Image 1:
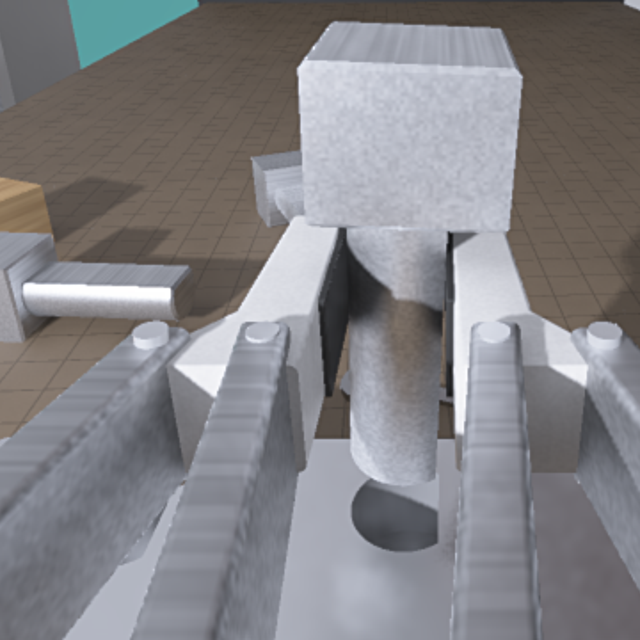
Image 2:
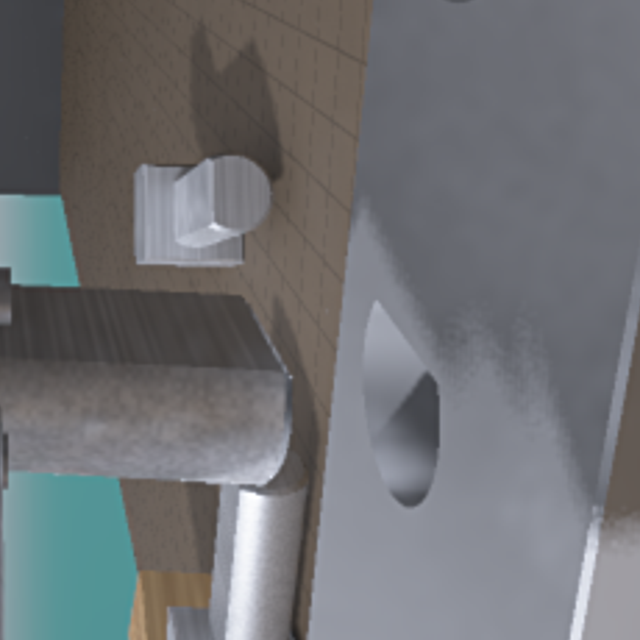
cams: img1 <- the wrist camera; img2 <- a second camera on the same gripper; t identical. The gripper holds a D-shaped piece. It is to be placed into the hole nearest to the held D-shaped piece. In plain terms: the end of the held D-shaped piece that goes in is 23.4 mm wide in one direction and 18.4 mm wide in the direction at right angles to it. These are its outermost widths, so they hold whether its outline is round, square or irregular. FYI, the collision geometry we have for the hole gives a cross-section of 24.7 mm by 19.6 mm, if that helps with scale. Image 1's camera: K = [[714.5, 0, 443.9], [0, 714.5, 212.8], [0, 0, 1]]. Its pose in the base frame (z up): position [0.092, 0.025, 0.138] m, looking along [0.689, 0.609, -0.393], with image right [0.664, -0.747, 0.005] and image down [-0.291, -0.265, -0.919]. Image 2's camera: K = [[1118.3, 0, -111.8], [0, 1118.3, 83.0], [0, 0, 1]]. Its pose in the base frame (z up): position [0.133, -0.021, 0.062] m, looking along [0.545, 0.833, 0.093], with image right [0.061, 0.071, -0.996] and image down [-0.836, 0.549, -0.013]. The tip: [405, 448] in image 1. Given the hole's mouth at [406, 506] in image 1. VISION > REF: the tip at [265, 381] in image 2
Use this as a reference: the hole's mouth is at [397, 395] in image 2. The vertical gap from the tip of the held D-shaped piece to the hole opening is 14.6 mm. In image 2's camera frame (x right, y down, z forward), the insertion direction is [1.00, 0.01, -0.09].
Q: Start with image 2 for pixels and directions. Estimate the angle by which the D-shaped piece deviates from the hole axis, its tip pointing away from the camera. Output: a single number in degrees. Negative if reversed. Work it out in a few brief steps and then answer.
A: If it were straight, the D-shaped piece would be seen about 77° from end-on
It's seen about 74° from end-on
Its back end leans 77 - 74 = 3° toward the camera, so its tip points away from the camera
Answer: 3
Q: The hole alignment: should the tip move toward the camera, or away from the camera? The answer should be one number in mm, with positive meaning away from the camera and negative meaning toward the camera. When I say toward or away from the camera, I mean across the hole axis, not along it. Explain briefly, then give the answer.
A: Image 2: tip at [265, 381], hole at [397, 395]
Image 1: tip at [405, 448], hole at [406, 506]
Let g be the gap along the axis, d the offset away from image 2's camera, and s the offset downward in image 2
s ≈ -1.0 mm
In image 2 it looks 14.4 mm out along the axis: 0.95 g + 0.32 d = 14.4
In image 1 it looks 0.0 mm across the axis (right is positive): -0.44 d - 0.9 s = 0.0
Solving: g = 14.5 mm, d = 2.0 mm
Answer: -2.0
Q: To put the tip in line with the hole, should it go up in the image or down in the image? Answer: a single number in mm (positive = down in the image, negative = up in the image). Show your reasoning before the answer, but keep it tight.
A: Tip at [265, 381], hole at [397, 395]
Gap along the axis ≈ 14.6 mm
Pushed straight in, it lands at [391, 386]
Its miss has a component of 8.5 px up in the image
Scale that way ≈ 8.87 px/mm
Offset = 8.5 / 8.87 = 1.0 mm
Answer: 1.0
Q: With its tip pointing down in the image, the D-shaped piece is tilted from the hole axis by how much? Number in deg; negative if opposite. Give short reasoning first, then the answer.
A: Tip at [265, 381]
20 mm back along its center line: [96, 373]
If it were straight, that would be at [95, 375]
The difference has a component of 2.4 px up in the image
At about 8.56 px/mm, that's 2.4 / 8.56 = 0.3 mm
Its back end leans asin(0.3 / 20) = 1° that way, so its tip points down in the image
Answer: 1
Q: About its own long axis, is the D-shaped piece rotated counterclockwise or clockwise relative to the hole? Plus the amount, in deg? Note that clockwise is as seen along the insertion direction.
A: 0°
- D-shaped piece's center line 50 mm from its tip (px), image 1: [409, 246]
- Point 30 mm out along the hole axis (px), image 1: [403, 397]
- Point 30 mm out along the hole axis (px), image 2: [135, 385]
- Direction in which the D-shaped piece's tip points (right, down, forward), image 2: [1.00, 0.04, -0.05]
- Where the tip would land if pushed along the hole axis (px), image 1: [406, 499]
